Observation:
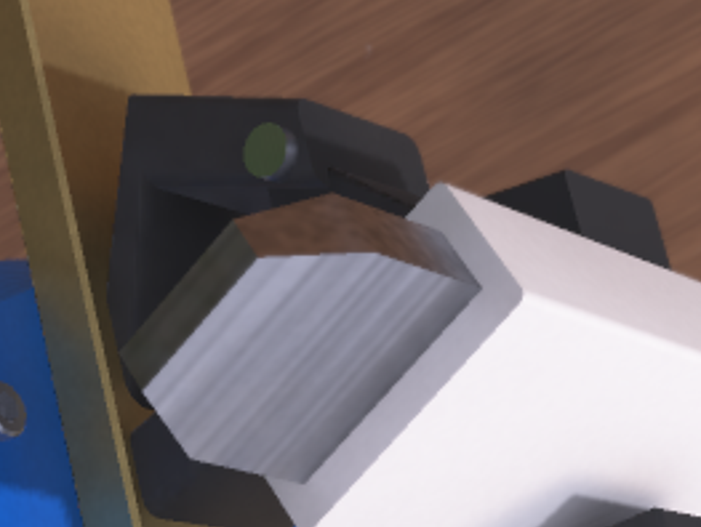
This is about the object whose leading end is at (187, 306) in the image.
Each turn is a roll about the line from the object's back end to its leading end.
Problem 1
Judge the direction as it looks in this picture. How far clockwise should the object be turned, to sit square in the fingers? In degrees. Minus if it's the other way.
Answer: +22
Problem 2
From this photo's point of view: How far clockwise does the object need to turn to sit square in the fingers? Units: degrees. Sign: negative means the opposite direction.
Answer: +22
